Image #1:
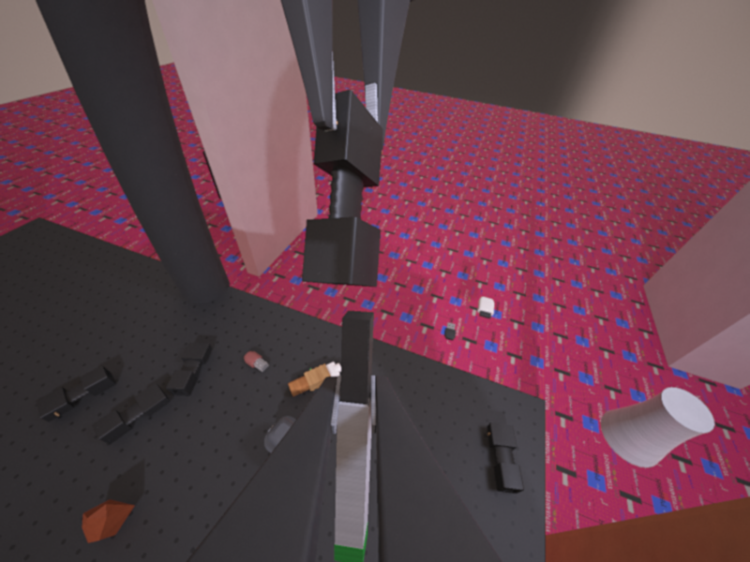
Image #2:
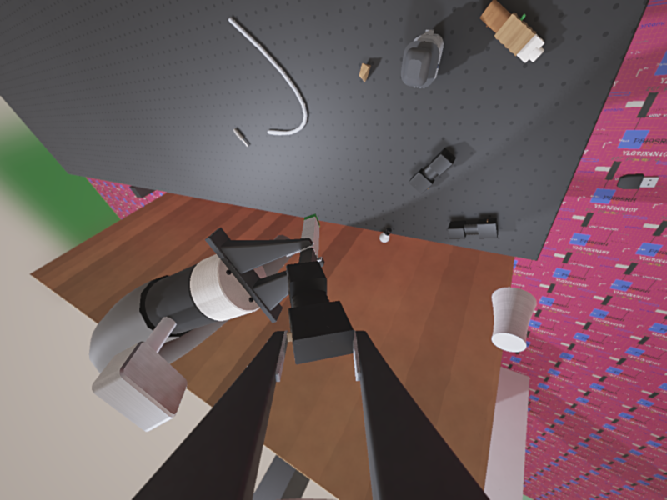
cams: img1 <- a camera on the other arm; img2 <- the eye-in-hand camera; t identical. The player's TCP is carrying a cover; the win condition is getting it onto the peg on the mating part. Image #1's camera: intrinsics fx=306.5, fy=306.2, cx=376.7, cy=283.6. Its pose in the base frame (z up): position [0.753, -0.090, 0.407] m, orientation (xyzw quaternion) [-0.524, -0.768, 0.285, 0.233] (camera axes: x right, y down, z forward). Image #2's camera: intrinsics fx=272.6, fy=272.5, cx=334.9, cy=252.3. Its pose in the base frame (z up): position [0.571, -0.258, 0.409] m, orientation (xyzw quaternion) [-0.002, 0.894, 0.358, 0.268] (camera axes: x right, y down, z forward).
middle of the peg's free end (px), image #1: [358, 315]
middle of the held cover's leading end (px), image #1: [340, 284]
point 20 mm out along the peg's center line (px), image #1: [360, 265]
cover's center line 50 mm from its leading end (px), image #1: [349, 161]
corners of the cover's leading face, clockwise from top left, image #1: [299, 281], [350, 284], [378, 287], [333, 284]
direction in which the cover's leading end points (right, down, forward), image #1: [-0.07, 1.00, -0.03]
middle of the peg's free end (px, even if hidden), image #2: [306, 277]
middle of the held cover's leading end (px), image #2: [303, 277]
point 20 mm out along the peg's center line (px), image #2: [304, 293]
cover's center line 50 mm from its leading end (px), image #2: [317, 321]
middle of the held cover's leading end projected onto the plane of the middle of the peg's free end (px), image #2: [304, 268]
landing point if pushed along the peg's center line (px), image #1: [340, 312]

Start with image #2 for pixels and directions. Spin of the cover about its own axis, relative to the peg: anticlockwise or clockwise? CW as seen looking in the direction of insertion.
clockwise

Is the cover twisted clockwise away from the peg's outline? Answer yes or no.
Yes

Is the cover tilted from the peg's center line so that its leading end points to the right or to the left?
left

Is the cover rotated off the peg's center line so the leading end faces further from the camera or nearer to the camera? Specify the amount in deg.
further, 6 deg

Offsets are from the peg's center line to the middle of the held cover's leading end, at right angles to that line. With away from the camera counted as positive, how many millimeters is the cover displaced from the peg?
-8 mm

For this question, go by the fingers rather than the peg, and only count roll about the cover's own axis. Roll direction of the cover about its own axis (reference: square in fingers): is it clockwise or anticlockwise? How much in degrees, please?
anticlockwise, 1 deg

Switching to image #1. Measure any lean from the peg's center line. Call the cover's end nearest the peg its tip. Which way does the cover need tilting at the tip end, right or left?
Right

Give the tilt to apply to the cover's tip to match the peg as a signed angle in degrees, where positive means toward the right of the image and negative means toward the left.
+3°
